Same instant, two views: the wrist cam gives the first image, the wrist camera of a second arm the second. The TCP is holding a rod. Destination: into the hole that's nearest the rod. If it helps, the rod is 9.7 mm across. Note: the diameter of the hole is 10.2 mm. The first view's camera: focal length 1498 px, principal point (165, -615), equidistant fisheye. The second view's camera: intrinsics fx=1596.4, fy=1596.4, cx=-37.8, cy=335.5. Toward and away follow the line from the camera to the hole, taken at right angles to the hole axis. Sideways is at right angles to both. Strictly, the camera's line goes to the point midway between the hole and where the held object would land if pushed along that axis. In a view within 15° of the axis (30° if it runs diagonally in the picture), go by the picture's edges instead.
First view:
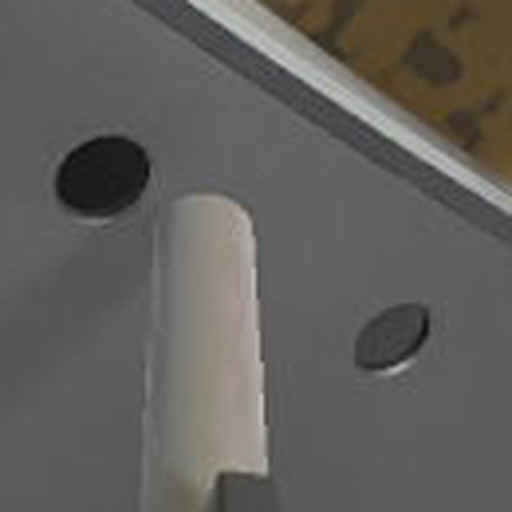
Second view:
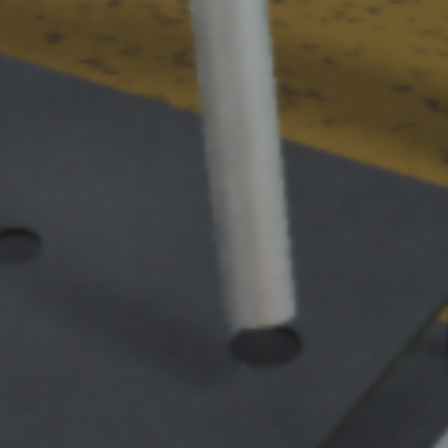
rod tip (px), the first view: (203, 234)
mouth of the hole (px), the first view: (105, 180)
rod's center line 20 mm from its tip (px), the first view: (204, 353)
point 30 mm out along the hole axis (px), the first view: (214, 342)
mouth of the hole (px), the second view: (264, 341)
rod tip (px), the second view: (259, 315)
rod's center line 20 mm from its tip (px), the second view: (245, 176)
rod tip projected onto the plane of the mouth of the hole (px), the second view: (262, 372)
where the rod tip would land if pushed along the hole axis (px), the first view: (164, 181)

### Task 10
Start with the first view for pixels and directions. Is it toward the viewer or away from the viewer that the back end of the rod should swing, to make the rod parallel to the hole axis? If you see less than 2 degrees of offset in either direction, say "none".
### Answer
away

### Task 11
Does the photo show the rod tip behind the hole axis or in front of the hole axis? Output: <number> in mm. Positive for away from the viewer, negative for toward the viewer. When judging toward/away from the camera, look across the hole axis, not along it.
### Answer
+4.3

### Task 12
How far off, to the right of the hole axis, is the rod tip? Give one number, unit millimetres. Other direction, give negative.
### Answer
+5.1

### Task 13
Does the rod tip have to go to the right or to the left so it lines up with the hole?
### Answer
left

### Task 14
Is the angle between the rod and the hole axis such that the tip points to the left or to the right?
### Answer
right

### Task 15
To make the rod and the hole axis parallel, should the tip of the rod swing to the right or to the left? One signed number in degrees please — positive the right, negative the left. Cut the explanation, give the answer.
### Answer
-19
